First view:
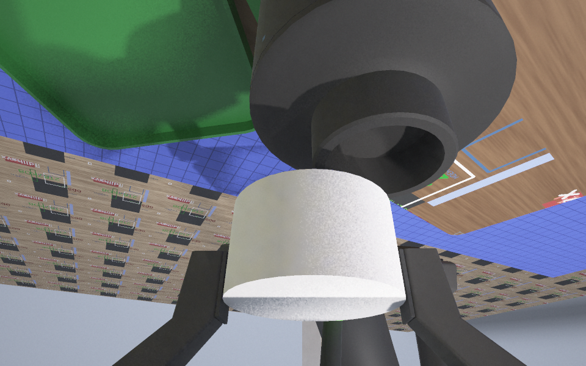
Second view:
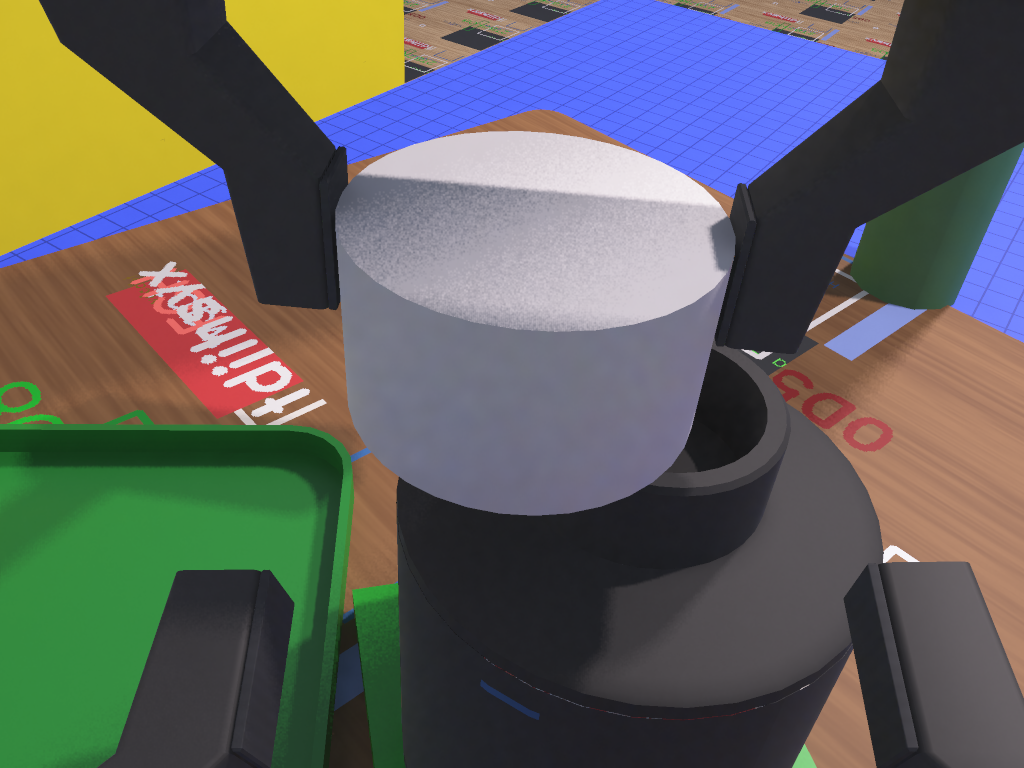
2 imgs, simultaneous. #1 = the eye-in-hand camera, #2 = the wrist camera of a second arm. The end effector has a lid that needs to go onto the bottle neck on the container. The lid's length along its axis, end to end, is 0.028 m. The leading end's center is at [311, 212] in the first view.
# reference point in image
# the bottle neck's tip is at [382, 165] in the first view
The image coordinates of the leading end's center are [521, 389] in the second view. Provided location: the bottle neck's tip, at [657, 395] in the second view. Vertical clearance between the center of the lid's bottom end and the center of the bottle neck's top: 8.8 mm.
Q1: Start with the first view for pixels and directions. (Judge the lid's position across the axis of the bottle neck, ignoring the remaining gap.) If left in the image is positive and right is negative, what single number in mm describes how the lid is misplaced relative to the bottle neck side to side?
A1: +22.7 mm

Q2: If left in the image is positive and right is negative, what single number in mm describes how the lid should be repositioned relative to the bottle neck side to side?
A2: -22.7 mm

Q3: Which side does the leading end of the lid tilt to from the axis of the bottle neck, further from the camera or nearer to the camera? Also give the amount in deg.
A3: 0°

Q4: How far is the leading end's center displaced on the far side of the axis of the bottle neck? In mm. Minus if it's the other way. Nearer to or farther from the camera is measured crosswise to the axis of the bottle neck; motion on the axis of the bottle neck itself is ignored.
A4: +9.6

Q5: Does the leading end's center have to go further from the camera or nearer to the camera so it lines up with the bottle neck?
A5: Nearer
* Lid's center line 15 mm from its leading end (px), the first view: [312, 258]
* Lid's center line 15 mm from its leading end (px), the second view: [528, 300]
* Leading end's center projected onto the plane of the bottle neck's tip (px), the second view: [516, 435]
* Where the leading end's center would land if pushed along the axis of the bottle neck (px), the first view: [310, 189]

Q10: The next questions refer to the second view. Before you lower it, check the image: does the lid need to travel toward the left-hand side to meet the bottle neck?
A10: No

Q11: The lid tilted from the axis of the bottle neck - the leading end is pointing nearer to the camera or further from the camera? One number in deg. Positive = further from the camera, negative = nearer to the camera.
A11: 0
